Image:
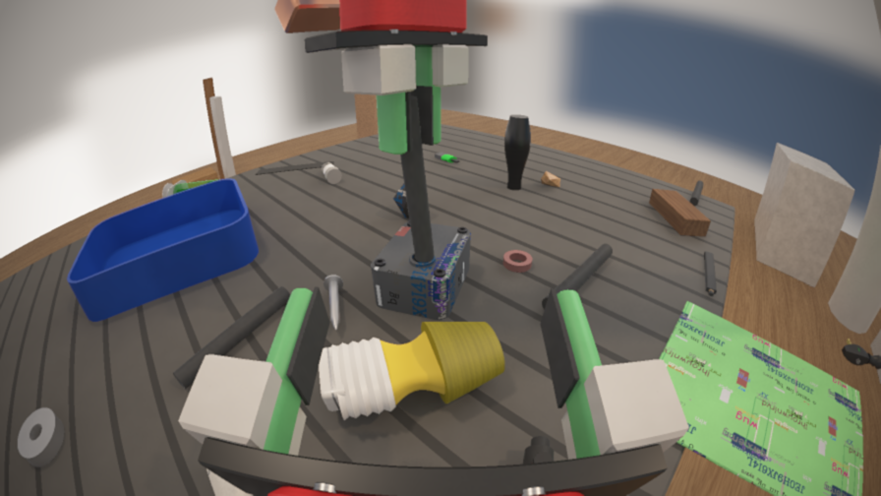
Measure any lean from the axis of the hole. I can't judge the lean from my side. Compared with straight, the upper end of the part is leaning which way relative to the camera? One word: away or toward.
toward
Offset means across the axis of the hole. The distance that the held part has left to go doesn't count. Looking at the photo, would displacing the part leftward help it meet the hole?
Yes
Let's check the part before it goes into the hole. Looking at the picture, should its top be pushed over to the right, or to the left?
Right
